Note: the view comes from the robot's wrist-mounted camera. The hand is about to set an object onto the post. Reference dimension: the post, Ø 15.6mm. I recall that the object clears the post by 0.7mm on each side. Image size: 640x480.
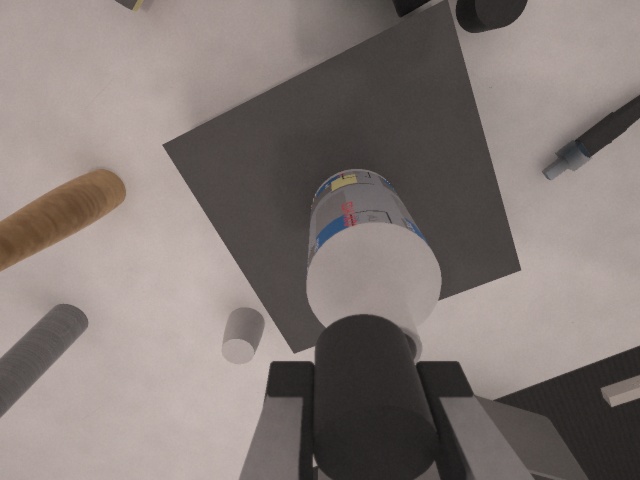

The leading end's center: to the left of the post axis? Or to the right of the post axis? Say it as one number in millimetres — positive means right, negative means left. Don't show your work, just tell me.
-6.3

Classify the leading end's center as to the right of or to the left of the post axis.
left

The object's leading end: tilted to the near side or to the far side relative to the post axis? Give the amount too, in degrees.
0 deg

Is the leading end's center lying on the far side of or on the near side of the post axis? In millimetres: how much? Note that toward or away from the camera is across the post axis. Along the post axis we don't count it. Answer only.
3.8 mm to the near side

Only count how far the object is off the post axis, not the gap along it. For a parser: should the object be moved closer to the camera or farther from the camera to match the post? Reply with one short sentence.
It should be moved farther from the camera.

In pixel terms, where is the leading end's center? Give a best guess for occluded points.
[361, 351]

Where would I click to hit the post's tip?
[389, 352]

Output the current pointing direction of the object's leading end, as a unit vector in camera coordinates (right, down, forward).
[0.00, -0.42, 0.91]

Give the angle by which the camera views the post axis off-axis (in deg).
42

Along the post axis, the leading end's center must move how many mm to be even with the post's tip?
2.5 mm

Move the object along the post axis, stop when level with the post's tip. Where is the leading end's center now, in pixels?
[360, 344]
